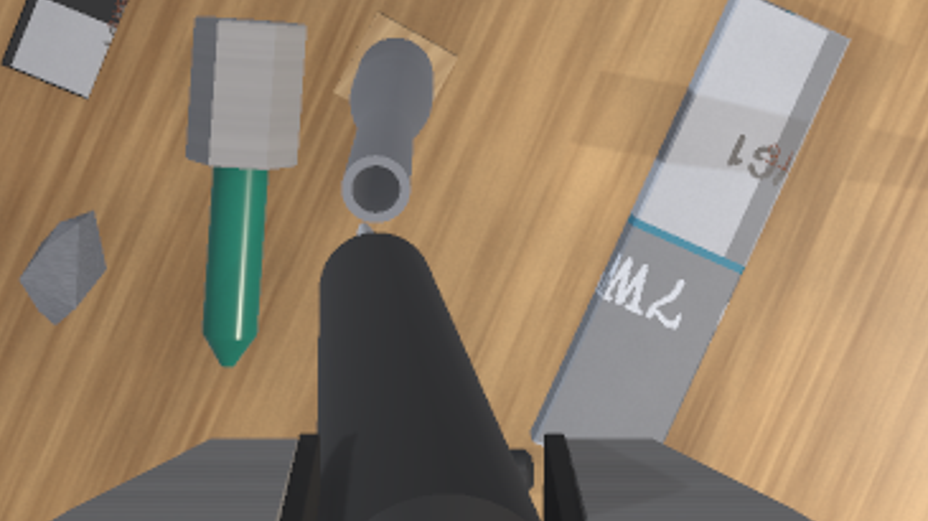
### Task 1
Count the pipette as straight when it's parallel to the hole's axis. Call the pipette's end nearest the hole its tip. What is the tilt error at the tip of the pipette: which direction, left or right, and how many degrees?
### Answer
Left, 4°

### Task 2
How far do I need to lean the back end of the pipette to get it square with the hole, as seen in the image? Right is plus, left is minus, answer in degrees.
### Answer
-4°

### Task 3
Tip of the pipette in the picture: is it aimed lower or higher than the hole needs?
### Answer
lower

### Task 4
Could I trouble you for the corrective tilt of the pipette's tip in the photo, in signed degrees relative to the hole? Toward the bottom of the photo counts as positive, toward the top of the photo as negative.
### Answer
-6°

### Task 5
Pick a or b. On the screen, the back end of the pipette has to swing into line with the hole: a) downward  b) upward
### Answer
a

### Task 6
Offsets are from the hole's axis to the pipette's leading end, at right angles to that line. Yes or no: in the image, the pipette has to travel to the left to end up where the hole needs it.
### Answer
No

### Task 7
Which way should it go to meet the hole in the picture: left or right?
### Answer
Right
